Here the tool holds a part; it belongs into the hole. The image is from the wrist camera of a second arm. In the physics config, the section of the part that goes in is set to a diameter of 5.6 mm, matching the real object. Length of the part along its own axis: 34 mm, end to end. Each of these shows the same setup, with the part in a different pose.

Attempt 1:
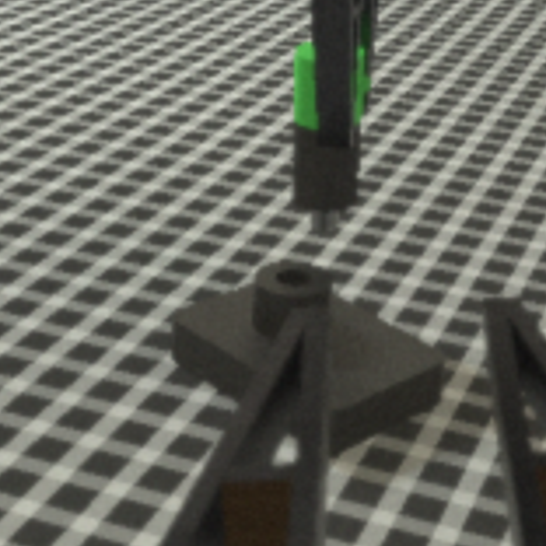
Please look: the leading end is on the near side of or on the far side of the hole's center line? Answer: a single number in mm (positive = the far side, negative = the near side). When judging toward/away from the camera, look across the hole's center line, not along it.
+22.0

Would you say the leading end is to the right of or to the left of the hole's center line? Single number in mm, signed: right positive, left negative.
+4.8

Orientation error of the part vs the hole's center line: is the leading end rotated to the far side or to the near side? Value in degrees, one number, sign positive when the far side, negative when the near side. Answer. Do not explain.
+2
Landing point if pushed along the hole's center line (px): (324, 227)

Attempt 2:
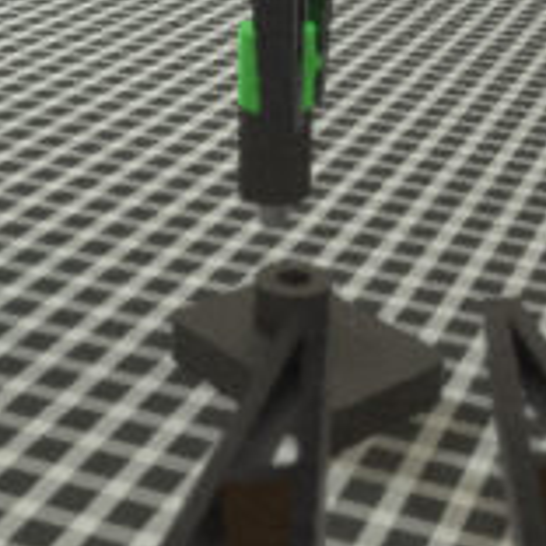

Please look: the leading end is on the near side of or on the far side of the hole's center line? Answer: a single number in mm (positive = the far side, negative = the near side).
-3.5

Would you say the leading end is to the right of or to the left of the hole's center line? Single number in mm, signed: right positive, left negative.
-4.0

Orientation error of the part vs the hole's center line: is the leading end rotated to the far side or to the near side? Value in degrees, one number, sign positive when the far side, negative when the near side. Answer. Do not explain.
0
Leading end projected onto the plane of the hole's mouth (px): (269, 285)

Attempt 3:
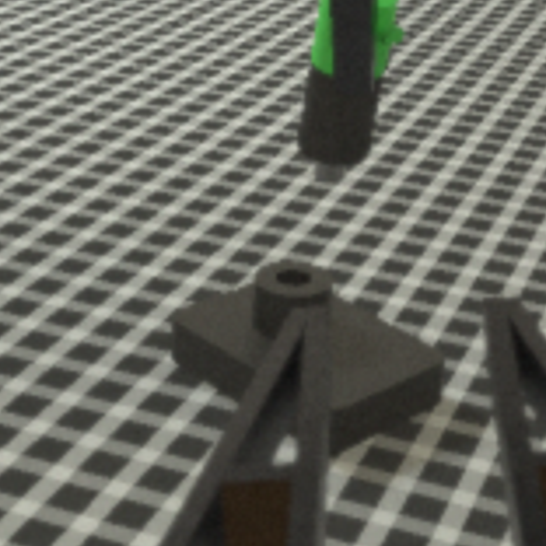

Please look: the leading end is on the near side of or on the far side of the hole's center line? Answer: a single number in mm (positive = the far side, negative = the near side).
-0.6

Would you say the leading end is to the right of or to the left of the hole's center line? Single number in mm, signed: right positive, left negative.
+4.6

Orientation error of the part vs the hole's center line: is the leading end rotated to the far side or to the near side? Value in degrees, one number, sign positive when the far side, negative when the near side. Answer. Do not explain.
+8
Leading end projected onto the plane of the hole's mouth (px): (320, 281)

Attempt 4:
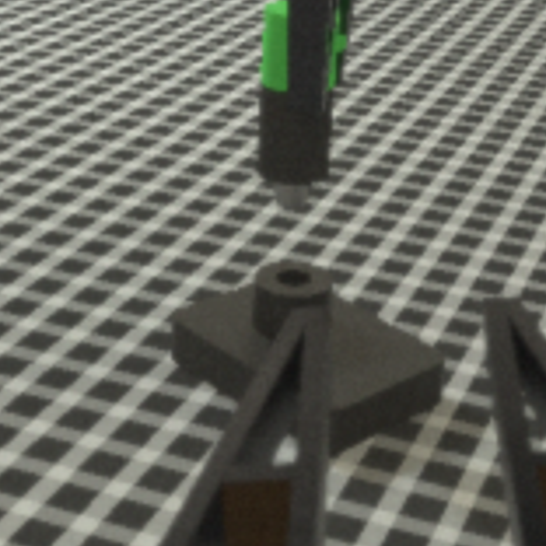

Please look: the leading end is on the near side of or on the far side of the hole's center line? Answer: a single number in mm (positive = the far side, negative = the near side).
-0.3

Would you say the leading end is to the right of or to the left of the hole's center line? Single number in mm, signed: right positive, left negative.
-1.3

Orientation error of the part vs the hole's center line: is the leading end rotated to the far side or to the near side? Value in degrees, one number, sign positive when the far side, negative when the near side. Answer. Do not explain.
-2
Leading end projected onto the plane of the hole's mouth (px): (286, 278)

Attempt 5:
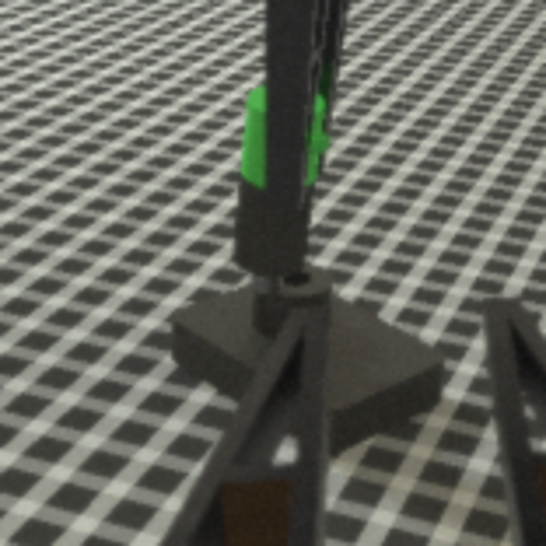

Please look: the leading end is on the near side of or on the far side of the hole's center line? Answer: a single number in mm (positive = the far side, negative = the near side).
-4.9

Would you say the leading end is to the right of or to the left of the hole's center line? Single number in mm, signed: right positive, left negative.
-4.7

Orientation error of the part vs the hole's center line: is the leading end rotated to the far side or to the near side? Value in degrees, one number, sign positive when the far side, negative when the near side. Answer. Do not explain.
+6
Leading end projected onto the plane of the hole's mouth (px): (265, 289)

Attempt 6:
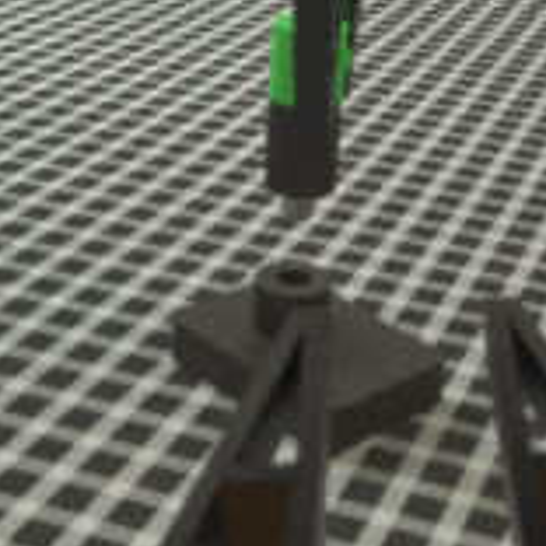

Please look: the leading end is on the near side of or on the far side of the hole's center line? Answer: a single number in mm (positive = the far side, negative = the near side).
0.0

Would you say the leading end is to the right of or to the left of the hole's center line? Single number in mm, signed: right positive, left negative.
0.0

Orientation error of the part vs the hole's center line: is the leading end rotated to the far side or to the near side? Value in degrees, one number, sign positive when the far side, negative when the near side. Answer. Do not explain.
0
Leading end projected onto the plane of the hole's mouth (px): (293, 277)

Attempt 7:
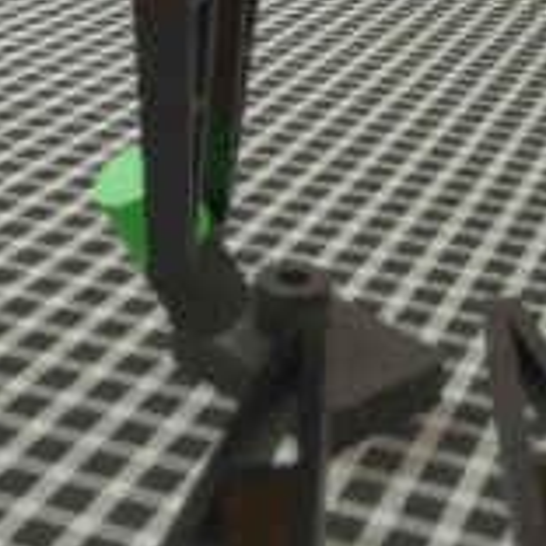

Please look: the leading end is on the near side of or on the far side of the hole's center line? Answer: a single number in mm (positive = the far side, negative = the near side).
-25.4

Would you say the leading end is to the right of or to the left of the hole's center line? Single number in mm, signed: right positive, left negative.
-10.0

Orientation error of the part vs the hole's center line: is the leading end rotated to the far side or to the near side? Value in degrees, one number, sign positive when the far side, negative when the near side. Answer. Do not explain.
+19
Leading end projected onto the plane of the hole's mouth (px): (228, 347)

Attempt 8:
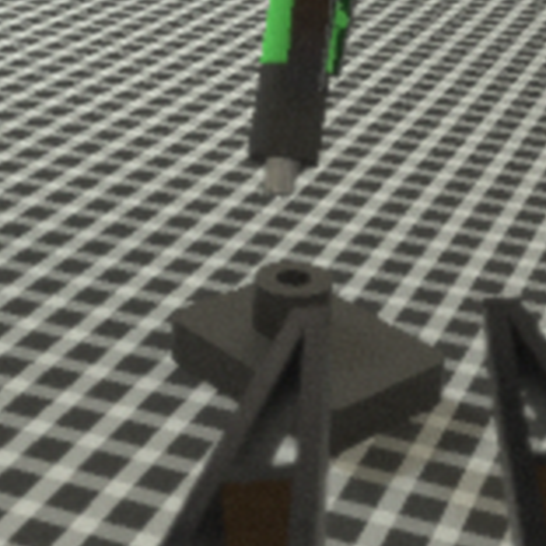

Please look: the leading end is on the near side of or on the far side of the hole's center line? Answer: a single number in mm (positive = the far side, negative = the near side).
-2.7

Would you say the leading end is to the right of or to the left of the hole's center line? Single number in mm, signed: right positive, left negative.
-3.6

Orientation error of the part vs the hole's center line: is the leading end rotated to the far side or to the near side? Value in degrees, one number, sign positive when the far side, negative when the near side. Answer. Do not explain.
-32
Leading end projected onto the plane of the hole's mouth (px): (272, 283)
